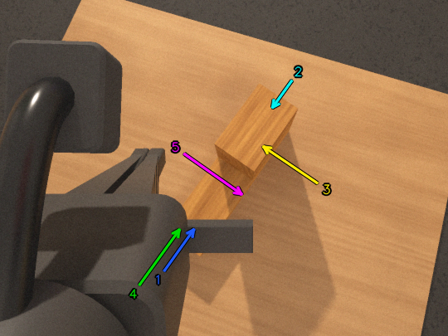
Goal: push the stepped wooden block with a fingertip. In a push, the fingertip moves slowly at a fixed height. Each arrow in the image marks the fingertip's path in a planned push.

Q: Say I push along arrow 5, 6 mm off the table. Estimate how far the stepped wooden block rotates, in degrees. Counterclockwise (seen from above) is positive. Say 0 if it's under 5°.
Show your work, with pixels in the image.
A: The push goes from (184, 154) to (241, 194).
In the image, it goes mostly right.
The center of mass is at (243, 155).
The push's line passes below the center of mass.
Pushing right, below the center of mass, turns it counterclockwise.
Answer: 42
